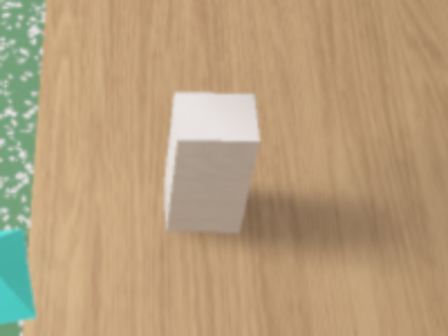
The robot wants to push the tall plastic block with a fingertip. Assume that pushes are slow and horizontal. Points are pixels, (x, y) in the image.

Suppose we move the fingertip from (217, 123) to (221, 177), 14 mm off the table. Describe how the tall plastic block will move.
It slides, and turns clockwise by about 15° (seen from above).
